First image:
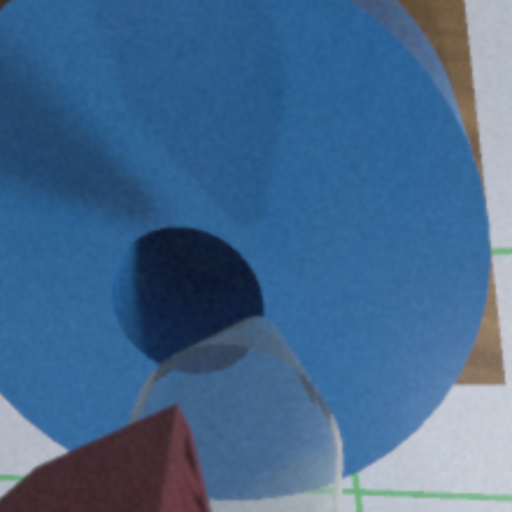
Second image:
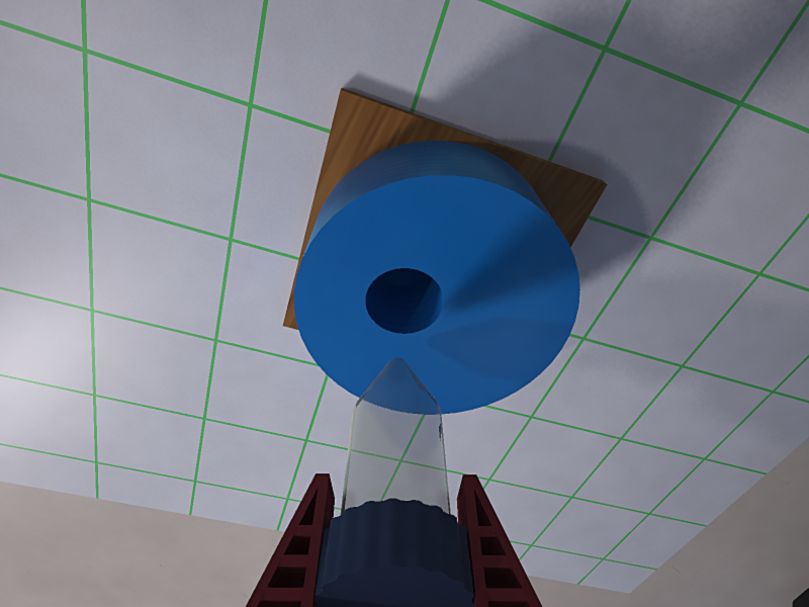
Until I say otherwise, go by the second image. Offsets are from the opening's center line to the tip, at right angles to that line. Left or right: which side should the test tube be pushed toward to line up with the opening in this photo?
right

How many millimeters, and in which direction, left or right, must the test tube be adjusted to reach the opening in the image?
2 mm, right

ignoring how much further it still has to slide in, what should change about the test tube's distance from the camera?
make it closer
